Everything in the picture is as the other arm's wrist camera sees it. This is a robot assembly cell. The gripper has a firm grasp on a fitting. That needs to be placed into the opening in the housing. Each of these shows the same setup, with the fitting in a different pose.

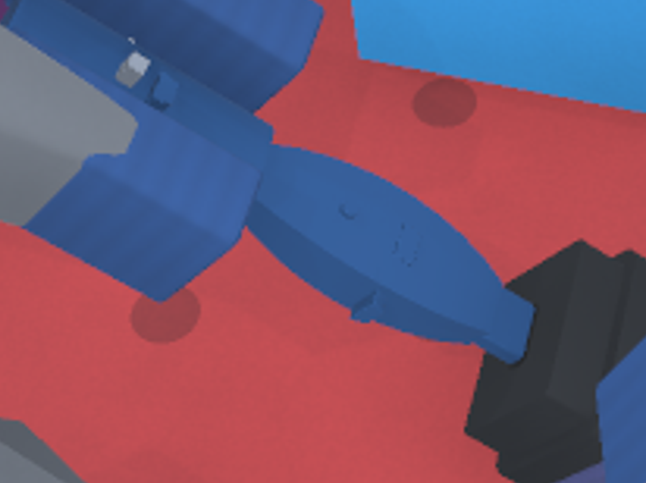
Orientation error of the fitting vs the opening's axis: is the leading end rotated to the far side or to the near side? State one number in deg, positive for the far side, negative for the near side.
0.0
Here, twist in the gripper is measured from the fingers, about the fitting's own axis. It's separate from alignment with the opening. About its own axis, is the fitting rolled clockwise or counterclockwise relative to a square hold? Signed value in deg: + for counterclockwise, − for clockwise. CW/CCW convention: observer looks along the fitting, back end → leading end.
0.0
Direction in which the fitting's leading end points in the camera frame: [0.80, 0.50, 0.33]

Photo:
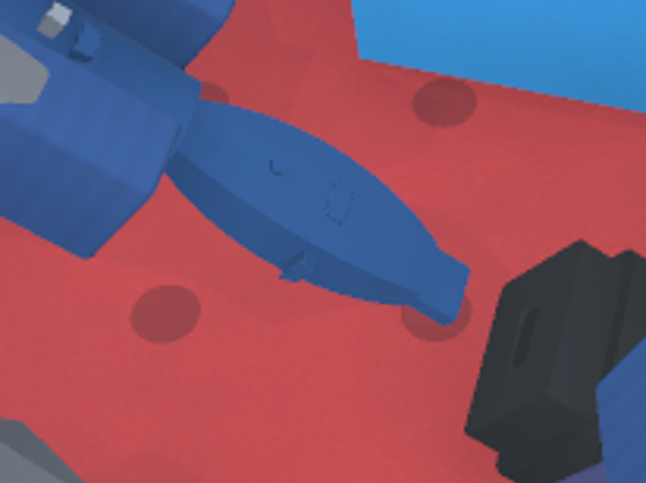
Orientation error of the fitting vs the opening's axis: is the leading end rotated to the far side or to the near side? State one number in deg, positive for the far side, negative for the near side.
0.0
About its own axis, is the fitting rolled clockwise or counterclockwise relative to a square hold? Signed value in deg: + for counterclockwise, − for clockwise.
0.0
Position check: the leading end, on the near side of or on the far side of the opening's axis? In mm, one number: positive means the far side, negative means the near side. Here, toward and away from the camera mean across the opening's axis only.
-0.1
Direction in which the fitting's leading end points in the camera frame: [0.80, 0.50, 0.33]

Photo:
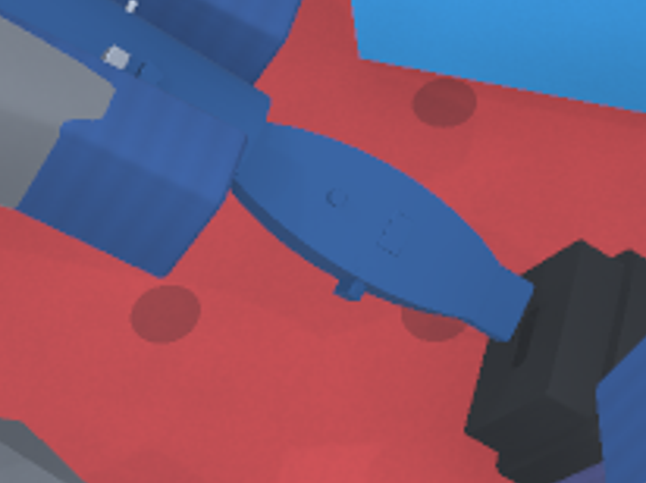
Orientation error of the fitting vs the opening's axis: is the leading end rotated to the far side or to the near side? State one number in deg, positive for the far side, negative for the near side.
0.0
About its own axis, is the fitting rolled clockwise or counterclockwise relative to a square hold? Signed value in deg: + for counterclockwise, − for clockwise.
-25.4
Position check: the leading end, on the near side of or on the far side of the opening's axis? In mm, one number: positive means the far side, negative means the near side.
-1.1
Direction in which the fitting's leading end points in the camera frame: [0.80, 0.50, 0.33]

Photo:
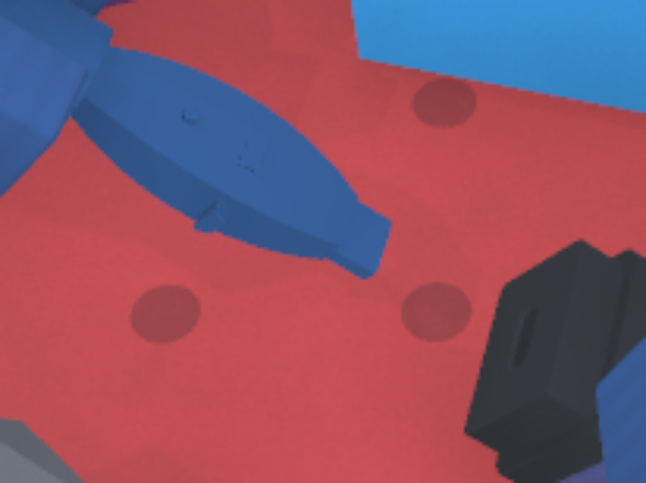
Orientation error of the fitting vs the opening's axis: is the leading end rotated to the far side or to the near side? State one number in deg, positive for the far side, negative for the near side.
0.0
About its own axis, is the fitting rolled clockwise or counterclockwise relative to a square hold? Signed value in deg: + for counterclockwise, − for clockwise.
0.0
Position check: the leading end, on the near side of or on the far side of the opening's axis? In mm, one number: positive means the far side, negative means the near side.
0.0
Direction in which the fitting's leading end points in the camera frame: [0.80, 0.50, 0.33]
